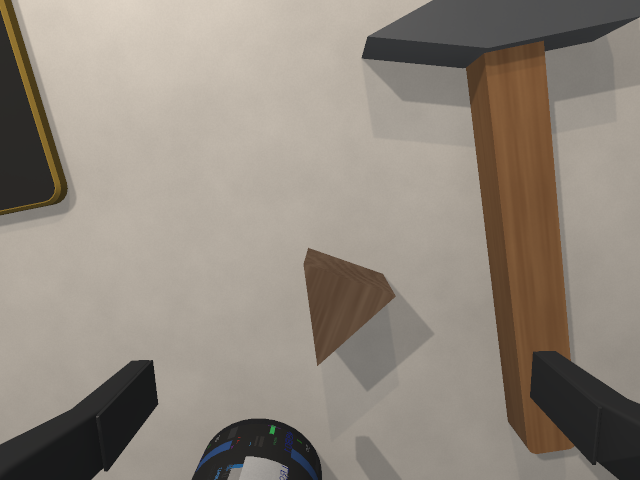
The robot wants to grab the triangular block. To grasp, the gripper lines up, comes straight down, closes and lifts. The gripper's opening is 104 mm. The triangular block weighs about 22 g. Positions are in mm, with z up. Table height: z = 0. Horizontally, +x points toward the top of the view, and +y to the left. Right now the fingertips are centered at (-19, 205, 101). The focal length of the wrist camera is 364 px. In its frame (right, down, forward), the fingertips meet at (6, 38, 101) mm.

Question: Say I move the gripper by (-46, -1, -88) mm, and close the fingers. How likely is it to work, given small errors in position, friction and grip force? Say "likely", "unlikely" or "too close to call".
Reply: unlikely

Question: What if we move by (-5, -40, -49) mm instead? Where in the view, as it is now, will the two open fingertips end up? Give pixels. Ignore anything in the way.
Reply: (307, 328) and (562, 322)

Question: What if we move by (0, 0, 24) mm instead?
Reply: (105, 443) and (595, 435)

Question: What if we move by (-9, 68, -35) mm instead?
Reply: (25, 351) and (295, 344)
